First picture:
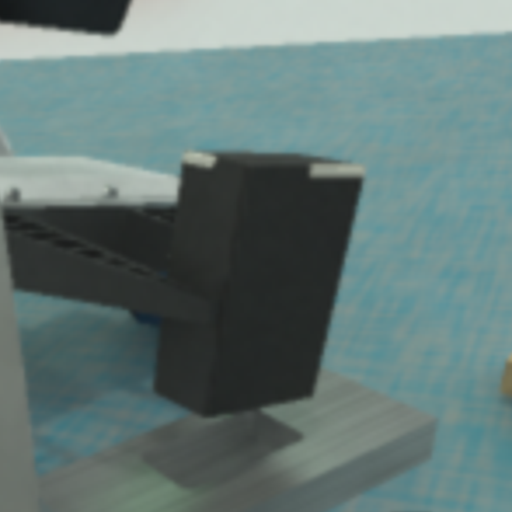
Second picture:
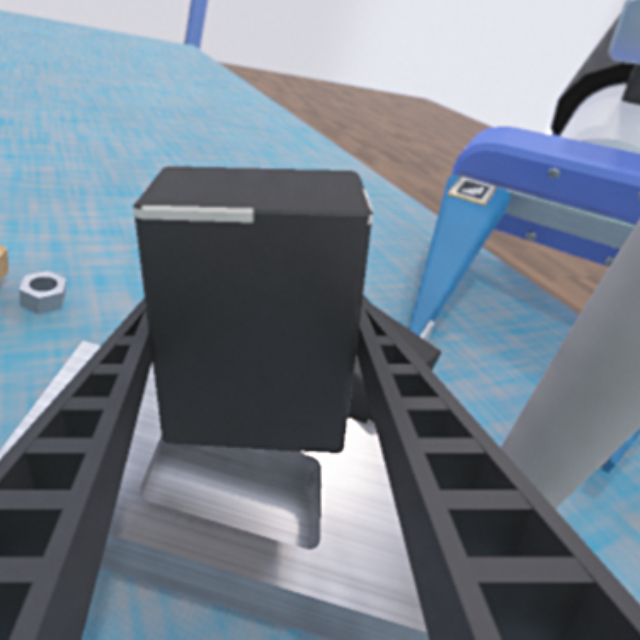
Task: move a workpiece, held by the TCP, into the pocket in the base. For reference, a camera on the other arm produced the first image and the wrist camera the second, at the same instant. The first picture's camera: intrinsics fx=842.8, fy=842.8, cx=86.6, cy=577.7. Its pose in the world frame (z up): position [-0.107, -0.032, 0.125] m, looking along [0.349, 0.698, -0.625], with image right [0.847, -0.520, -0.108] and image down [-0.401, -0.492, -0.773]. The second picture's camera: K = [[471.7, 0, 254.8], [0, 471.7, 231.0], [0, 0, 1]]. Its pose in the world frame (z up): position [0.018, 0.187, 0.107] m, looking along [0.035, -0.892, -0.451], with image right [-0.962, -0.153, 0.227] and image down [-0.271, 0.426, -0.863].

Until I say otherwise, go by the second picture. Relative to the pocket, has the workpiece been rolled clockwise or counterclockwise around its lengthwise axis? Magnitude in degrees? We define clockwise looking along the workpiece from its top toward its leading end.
Counterclockwise, 4 degrees
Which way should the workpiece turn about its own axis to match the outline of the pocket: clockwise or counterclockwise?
Clockwise
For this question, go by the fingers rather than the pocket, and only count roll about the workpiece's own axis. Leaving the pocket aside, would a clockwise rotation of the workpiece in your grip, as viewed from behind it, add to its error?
Yes
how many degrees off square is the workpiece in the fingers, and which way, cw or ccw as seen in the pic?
4° cw
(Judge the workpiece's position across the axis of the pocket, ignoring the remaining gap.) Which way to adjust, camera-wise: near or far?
Near.
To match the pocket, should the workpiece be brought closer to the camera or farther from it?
Closer
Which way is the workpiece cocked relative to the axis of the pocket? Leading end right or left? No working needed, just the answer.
Right
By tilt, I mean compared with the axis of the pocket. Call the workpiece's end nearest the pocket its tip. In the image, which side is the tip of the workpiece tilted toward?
Right
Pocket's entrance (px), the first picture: (221, 446)
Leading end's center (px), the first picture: (233, 394)
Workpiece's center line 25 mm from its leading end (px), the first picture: (253, 287)
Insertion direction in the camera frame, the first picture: [0.11, 0.77, 0.63]
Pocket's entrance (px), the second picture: (237, 476)
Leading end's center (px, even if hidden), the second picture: (255, 410)
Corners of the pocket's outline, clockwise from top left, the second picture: (170, 413), (323, 458), (320, 553), (135, 497)
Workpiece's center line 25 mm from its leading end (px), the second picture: (255, 315)
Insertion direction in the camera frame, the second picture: [-0.23, 0.86, 0.45]
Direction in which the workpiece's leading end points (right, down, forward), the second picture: [0.00, 0.90, 0.44]
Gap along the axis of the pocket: 16.0 mm
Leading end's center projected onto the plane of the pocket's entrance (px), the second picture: (239, 458)
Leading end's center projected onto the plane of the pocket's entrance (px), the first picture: (233, 452)
